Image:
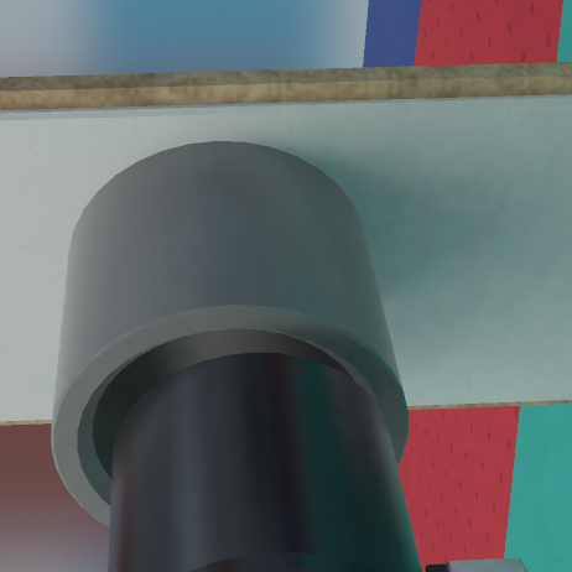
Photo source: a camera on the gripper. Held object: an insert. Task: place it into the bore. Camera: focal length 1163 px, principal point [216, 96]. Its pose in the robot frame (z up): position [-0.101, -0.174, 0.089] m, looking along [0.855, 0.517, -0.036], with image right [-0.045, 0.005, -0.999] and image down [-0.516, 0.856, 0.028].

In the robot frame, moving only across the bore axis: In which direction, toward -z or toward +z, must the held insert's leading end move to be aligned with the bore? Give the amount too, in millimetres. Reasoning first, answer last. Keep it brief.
Move to the right ≈ -2.7 mm, along [0.00, -0.06, -1.00]
Move away from the viewer ≈ 2.8 mm, along [0.01, 1.00, -0.06]
z: -2.7 × -1.0 + 2.8 × -0.06 = 2.5 mm
Final answer: 2.5 mm +z
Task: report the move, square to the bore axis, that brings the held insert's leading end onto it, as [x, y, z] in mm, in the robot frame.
[0.0, 3.0, 2.5]
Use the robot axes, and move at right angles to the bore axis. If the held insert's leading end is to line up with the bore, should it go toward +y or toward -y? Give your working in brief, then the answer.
Move to the right ≈ -2.7 mm, along [0.00, -0.06, -1.00]
Move away from the viewer ≈ 2.8 mm, along [0.01, 1.00, -0.06]
y: -2.7 × -0.06 + 2.8 × 1.0 = 3.0 mm
Final answer: +y
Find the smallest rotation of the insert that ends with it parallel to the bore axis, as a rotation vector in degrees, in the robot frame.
[0, 0, -2]
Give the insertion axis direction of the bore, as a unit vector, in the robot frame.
[1.00, -0.01, 0.00]
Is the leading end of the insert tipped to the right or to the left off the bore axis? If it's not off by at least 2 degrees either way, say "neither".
neither
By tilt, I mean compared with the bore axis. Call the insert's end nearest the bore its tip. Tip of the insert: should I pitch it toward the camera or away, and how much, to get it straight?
Toward, 2°
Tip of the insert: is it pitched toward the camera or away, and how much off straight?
Away, 2°
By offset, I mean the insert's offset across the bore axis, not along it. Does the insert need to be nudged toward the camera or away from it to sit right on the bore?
Away from it
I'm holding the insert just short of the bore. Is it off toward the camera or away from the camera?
It's off toward the camera.
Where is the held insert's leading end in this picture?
[252, 458]
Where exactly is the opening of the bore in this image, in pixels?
[231, 442]
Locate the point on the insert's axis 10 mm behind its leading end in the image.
[257, 519]
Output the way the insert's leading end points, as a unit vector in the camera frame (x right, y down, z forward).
[-0.05, -0.49, 0.87]
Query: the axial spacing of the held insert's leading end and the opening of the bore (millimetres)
5.5
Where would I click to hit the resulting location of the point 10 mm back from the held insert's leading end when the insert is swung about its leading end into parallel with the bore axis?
[257, 521]
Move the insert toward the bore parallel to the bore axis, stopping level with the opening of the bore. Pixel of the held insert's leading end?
[249, 426]
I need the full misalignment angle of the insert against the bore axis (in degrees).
2
